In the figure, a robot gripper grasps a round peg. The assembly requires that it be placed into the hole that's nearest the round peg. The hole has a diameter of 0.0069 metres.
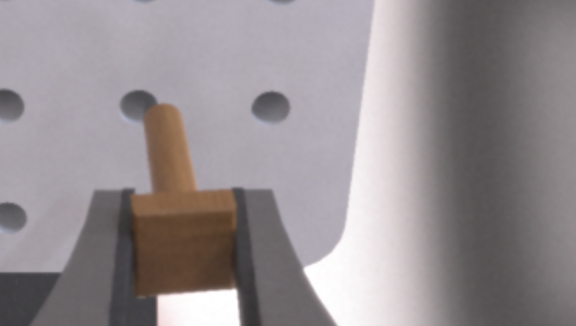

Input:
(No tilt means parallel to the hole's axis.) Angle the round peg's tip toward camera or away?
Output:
toward
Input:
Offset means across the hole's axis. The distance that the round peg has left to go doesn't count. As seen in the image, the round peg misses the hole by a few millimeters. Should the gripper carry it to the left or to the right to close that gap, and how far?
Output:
To the left, 4.0 mm
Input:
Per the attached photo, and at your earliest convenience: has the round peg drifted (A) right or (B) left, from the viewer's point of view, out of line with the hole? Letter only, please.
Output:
A
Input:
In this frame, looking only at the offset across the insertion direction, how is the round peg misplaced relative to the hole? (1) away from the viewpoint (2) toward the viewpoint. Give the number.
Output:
2
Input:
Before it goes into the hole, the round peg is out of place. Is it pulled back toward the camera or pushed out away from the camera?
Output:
Pulled back
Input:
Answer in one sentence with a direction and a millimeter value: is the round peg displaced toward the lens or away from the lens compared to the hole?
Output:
It is displaced 1.2 mm toward the lens.
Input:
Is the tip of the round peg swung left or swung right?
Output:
It's swung left.
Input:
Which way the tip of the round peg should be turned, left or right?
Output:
It should be turned to the right.
